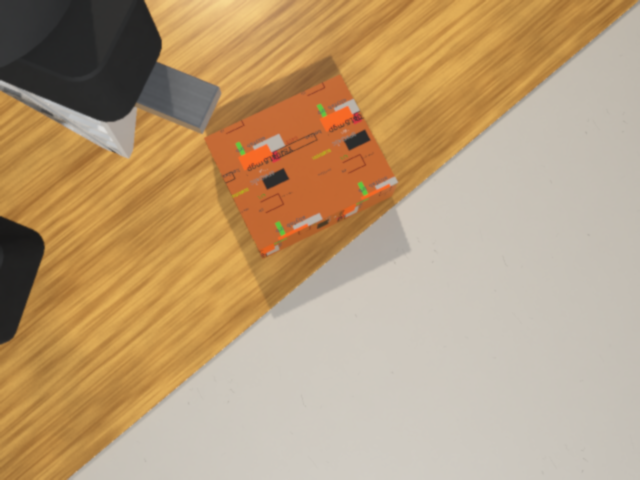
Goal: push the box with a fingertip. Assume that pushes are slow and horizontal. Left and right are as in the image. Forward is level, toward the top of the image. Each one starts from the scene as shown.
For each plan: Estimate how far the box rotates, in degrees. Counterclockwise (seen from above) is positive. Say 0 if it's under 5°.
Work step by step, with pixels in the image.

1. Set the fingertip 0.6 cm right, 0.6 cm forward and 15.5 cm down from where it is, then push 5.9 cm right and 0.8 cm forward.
Center of mass: [300, 168]
Path: [192, 214] to [284, 201]
Looking along the push, its line passes 1.9 cm right of the center of mass.
Pushing on the right turns it counterclockwise.
Answer: 21

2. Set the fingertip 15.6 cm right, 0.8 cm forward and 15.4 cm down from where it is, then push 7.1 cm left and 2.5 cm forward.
Center of mass: [300, 168]
Path: [427, 212] to [315, 174]
The line of the push goes through the center of mass.
The fingertip meets that side 44° from head-on, so it slides along it, and the force ends up right of the center of mass.
That turns it counterclockwise.
Answer: 17

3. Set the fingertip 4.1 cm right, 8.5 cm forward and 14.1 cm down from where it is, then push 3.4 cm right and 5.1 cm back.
Center of mass: [300, 168]
Path: [247, 89] to [300, 166]
Looking along the push, its line passes 0.1 cm right of the center of mass.
That leaves almost no lever to turn it.
Answer: 0

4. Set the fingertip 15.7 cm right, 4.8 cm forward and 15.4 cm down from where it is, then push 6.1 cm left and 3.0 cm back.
Center of mass: [300, 168]
Path: [426, 152] to [332, 197]
Looking along the push, its line passes 2.5 cm left of the center of mass.
Pushing on the left turns it clockwise.
Answer: -22

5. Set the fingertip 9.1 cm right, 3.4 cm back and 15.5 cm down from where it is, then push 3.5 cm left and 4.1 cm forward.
Center of mass: [300, 168]
Path: [326, 277] to [271, 213]
Looking along the push, its line passes 3.3 cm left of the center of mass.
Pushing on the left turns it clockwise.
Answer: -25

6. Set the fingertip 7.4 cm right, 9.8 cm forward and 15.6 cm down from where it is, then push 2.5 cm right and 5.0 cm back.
Center of mass: [300, 168]
Path: [299, 80] to [337, 152]
Looking along the push, its line passes 2.6 cm left of the center of mass.
Pushing on the left turns it clockwise.
Answer: -33

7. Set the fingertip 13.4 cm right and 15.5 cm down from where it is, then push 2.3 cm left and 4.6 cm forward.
Center of mass: [300, 168]
Path: [393, 224] to [357, 153]
Looking along the push, its line passes 3.7 cm right of the center of mass.
Pushing on the right turns it counterclockwise.
Answer: 29

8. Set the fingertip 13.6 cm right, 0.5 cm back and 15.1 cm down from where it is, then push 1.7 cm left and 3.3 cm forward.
Center of mass: [300, 168]
Path: [396, 230] to [369, 179]
Looking along the push, its line passes 3.6 cm right of the center of mass.
Pushing on the right turns it counterclockwise.
Answer: 15
